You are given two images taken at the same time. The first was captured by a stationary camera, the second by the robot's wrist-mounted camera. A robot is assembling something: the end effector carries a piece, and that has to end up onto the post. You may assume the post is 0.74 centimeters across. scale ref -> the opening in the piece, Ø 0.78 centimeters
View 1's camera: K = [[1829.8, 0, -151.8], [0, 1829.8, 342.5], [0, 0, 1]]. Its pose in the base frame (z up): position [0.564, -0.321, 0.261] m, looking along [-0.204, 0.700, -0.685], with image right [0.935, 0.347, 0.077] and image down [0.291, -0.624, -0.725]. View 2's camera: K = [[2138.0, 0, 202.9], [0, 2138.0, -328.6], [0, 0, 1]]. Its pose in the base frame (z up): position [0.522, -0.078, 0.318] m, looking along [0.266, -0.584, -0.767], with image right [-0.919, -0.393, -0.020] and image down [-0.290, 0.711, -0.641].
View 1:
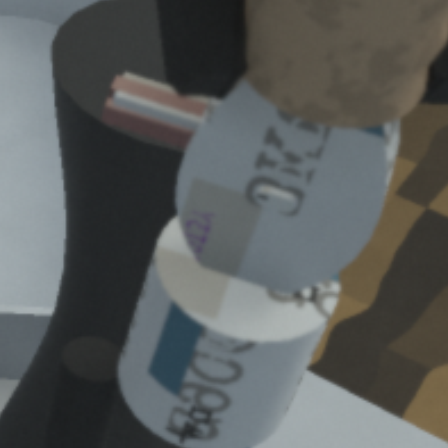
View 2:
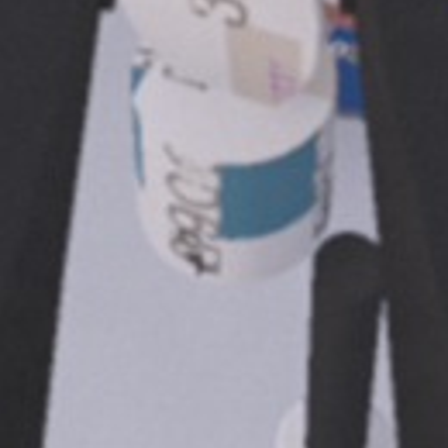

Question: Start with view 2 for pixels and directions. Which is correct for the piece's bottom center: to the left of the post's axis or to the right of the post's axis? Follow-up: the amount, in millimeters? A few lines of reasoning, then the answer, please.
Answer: Bottom at (235,200), post at (349,266)
Gap along the axis ≈ 2.1 mm
Pushed straight on, it lands at (235,210)
Its miss has a component of 115.3 px to the left
Scale that way ≈ 10.06 px/mm
Offset = 115.3 / 10.06 = 11.5 mm
Answer: Left, 11.5 mm
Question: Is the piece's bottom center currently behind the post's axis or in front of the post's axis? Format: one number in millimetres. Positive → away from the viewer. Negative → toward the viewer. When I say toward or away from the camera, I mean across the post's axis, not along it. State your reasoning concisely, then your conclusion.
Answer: View 2: bottom at (235,200), post at (349,266)
View 1: bottom at (202,384), post at (94,358)
Let g be the gap along the axis, d the offset away from view 2's camera, and s the offset to the right in view 2
s ≈ -11.5 mm
In view 2 it looks 5.2 mm out along the axis: 0.41 g + 0.91 d + 0.06 s = 5.2
In view 1 it looks -0.1 mm out along the axis: 0.74 g - 0.65 d - 0.17 s = -0.1
Solving: g = 2.1 mm, d = 5.5 mm
Answer: +5.5
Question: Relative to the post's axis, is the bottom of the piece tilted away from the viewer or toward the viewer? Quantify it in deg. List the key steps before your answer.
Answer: If it were straight, the piece would be seen about 26° from end-on
It's seen about 34° from end-on
Its tail end leans 34 - 26 = 8° away from the viewer, so its bottom points toward the viewer
Answer: Toward, 8°
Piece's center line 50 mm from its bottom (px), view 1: (330,53)
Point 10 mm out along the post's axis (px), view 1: (109,293)
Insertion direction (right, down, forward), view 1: [-0.08, 0.72, 0.68]
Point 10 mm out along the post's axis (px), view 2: (352,221)
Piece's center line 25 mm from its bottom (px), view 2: (232,43)
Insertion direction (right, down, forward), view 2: [0.02, 0.64, 0.77]
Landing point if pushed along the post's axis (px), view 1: (199,397)
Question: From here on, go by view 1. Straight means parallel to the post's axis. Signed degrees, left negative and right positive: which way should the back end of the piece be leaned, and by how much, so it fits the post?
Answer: -3°
